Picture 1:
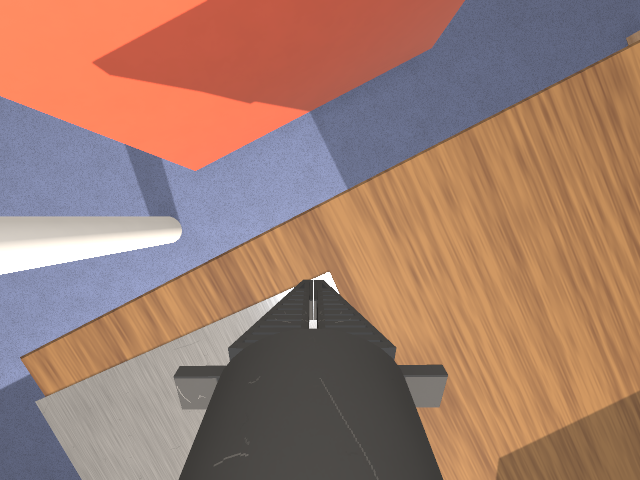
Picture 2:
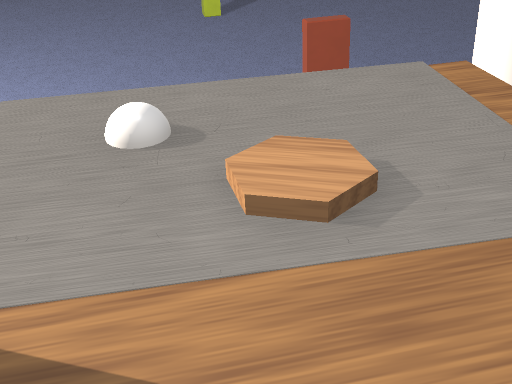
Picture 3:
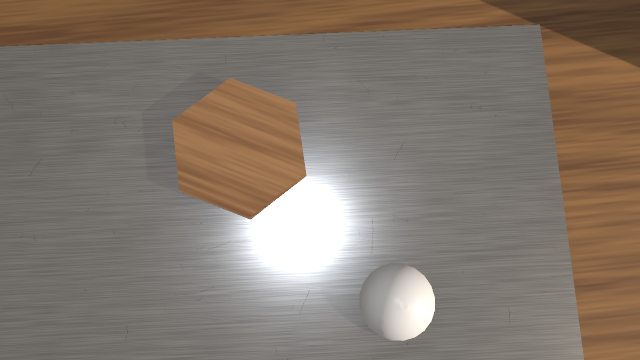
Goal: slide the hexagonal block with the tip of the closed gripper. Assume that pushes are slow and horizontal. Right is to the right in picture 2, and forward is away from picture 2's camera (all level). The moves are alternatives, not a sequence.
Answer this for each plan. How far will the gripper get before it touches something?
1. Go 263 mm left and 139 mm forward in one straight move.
All the way
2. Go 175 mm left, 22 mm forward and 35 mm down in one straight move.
About 118 mm
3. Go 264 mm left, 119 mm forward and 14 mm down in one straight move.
About 272 mm
